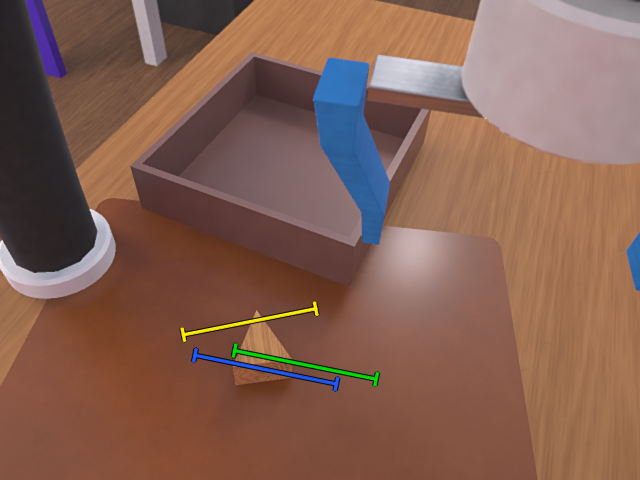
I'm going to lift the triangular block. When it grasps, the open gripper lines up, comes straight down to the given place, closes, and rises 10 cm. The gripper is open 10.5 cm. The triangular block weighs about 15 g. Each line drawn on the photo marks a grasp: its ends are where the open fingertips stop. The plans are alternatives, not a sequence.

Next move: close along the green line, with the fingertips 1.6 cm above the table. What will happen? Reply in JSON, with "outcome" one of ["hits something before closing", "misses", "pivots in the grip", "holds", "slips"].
{"outcome": "holds"}

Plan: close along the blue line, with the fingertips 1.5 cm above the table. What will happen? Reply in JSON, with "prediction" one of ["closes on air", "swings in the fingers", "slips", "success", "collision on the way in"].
{"prediction": "success"}

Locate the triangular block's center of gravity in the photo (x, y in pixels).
[261, 354]
